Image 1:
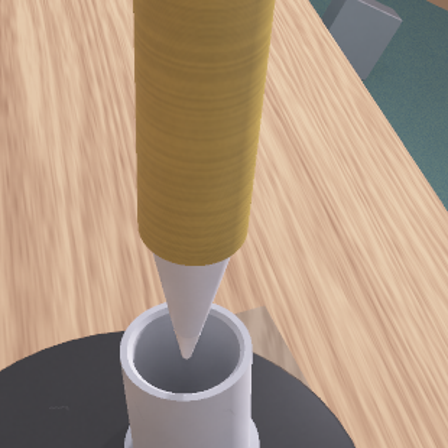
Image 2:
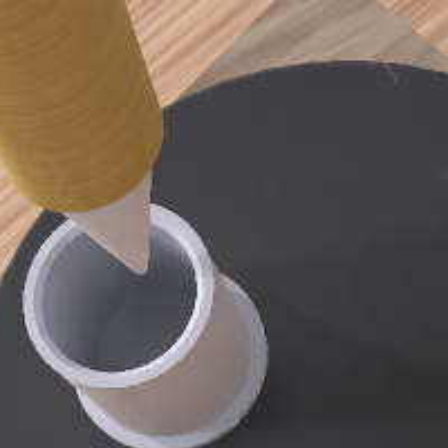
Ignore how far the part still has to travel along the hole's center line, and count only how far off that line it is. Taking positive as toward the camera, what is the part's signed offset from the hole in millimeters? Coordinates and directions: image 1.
+4 mm
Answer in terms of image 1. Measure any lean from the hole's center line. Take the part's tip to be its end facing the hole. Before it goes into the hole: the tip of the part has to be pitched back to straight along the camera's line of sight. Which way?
Toward the lens
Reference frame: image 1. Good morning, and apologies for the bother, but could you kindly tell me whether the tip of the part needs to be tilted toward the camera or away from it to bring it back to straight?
Toward
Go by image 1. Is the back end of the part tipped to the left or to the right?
right
